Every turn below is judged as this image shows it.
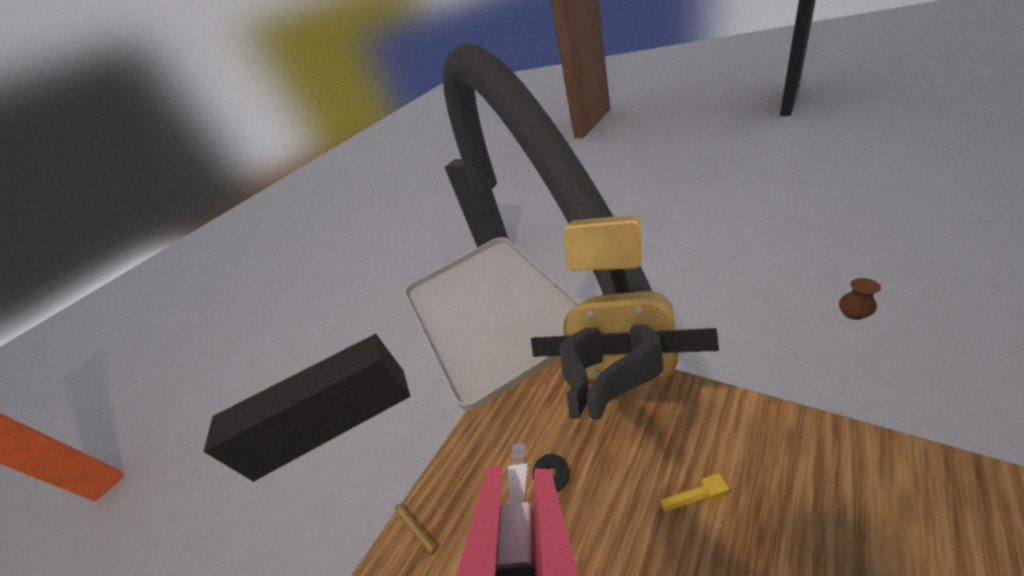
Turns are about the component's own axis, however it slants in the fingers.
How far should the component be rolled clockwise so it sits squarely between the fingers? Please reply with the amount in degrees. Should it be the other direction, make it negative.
16
